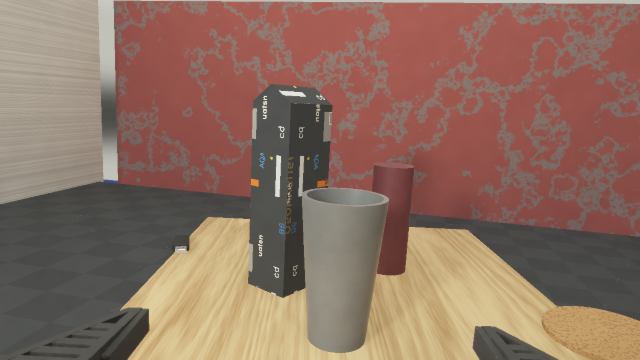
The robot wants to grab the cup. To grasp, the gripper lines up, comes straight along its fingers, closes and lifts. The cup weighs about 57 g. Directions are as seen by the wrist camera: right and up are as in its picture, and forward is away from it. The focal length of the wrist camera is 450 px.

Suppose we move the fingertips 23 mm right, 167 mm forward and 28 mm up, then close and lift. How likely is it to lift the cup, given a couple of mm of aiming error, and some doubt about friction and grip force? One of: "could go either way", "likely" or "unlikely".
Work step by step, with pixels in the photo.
Open fingertips: (274, 203) and (424, 211)
Their height above the table: 101 mm
Way in: clear.
The fingers overlap it by 24 mm from their tips.
Width at the pads: 57 mm
Once gripped, the pads press on it about 10° from head-on.
Weight: about 57 g
Center of mass: (340, 269)
The pads can hold that.
Answer: likely
